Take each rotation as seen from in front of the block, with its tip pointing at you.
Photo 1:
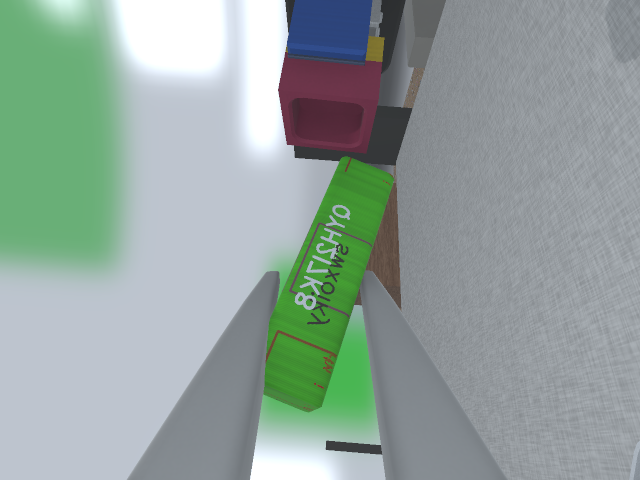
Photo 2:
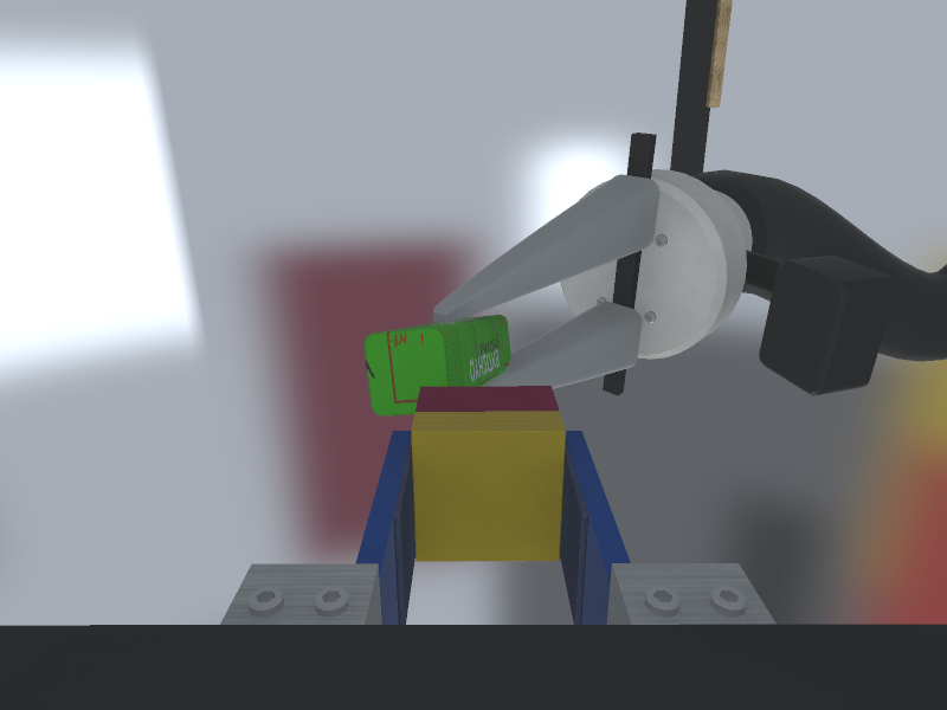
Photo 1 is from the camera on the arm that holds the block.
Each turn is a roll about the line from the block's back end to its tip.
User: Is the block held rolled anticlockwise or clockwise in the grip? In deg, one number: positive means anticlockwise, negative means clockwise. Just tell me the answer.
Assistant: +12

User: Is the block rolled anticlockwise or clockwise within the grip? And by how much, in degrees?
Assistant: 12° anticlockwise
